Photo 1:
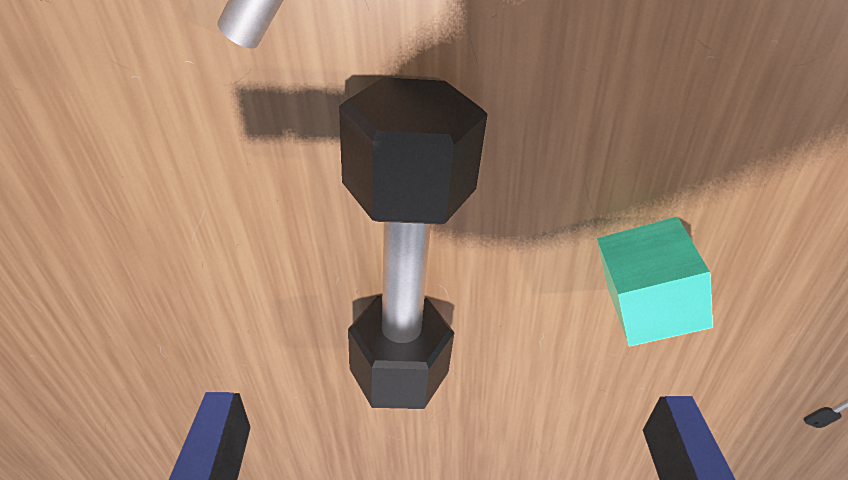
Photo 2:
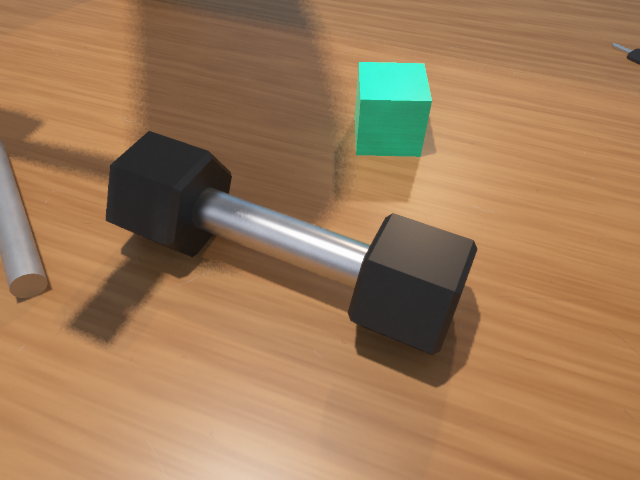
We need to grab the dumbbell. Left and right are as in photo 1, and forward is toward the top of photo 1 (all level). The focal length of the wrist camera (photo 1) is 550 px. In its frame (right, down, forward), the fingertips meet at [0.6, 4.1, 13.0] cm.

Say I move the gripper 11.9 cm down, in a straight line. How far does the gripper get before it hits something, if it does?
All the way

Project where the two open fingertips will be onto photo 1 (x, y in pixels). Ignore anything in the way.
[316, 147] and [555, 151]

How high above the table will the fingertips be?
5.4 cm
